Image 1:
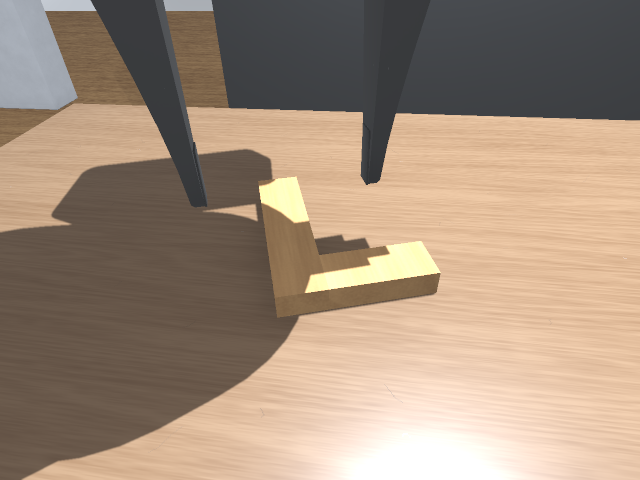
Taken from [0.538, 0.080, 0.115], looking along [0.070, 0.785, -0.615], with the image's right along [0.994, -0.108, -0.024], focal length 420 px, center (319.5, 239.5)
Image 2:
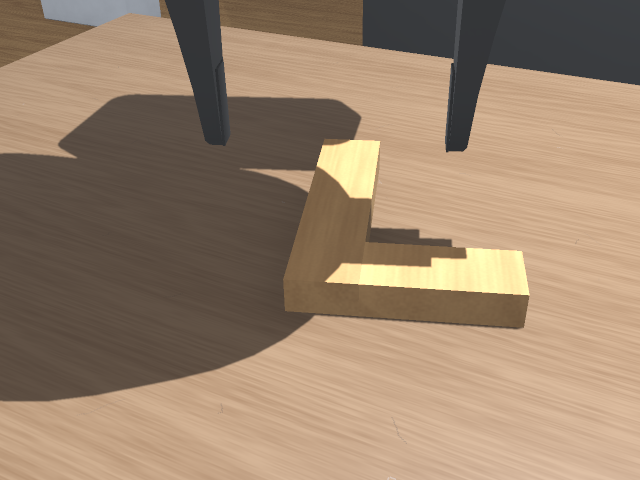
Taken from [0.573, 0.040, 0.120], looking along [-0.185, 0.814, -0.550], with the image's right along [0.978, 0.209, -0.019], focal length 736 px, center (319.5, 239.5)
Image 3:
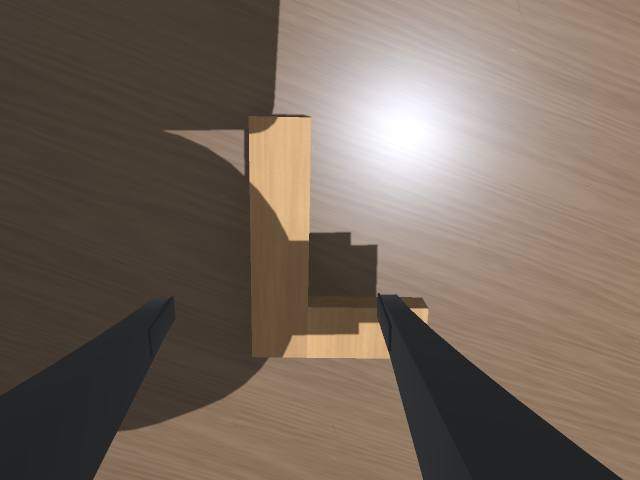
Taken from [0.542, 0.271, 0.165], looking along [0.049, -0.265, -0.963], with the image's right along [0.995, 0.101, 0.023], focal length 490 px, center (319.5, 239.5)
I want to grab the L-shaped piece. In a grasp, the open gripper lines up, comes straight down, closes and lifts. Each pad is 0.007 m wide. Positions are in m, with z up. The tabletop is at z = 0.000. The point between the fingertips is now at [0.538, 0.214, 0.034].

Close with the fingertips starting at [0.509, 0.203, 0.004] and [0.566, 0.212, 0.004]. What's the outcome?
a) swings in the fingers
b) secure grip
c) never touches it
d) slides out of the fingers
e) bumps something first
b
